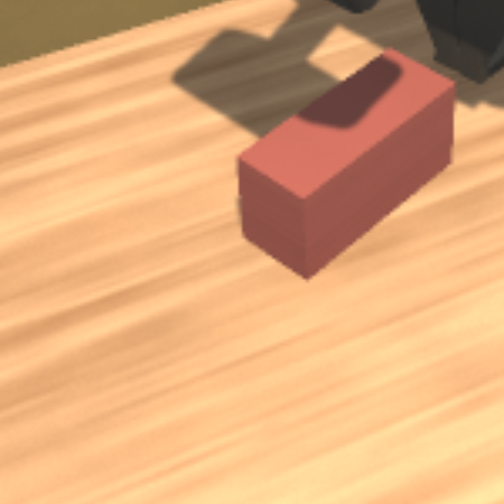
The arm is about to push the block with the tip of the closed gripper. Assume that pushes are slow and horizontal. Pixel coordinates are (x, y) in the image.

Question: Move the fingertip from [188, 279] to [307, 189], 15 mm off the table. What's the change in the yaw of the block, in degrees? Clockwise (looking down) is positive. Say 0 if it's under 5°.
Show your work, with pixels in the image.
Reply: In the image, it goes mostly right.
The center of mass is at [349, 159].
The push's line passes through the center of mass.
Pushing right, through the center of mass, slides it with almost no turn.
Answer: 0
